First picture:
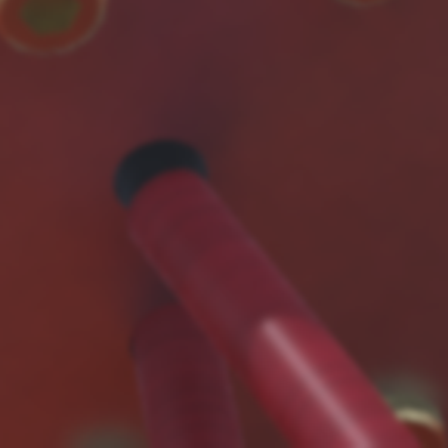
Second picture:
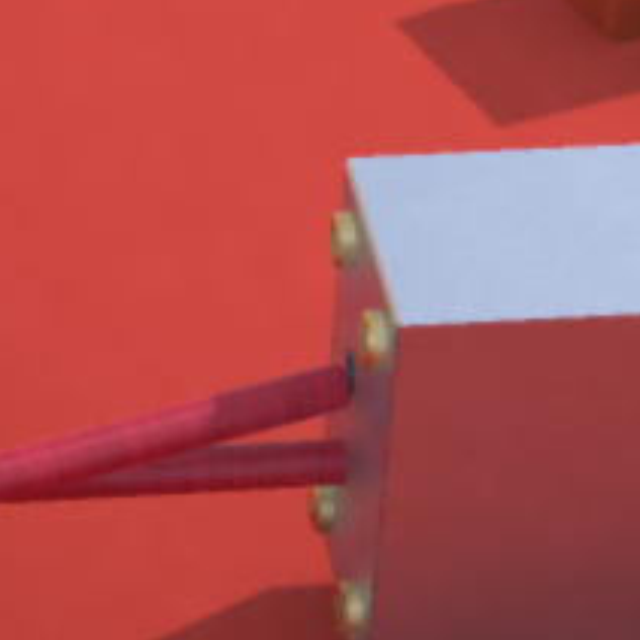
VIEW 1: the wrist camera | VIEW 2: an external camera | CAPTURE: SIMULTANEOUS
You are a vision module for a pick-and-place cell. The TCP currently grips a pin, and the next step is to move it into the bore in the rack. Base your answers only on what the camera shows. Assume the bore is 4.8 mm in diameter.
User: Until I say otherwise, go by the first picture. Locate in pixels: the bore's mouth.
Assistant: (160, 178)

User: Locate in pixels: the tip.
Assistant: (165, 205)

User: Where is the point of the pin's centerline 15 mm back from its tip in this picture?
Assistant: (297, 372)

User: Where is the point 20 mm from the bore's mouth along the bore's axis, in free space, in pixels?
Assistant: (212, 437)

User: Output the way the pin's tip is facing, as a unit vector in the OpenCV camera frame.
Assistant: [-0.56, -0.38, 0.74]

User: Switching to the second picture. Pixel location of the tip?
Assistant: (342, 385)

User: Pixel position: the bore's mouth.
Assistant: (350, 374)

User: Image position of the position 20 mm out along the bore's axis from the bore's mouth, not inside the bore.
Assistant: (139, 385)

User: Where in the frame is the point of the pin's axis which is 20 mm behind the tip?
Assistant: (149, 436)

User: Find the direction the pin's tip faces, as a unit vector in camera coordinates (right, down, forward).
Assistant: [0.91, -0.24, 0.32]

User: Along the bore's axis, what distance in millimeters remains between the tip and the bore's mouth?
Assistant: 0.7 mm

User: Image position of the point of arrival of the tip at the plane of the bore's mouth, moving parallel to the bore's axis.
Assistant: (349, 384)

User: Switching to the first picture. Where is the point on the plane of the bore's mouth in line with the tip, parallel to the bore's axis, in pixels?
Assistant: (163, 197)

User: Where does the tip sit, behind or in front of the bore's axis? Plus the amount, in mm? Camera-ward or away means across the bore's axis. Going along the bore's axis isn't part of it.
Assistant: 1.2 mm behind

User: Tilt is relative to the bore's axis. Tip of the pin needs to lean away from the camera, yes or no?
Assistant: Yes

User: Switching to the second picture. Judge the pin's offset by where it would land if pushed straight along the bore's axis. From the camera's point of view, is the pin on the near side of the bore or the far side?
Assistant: The far side.
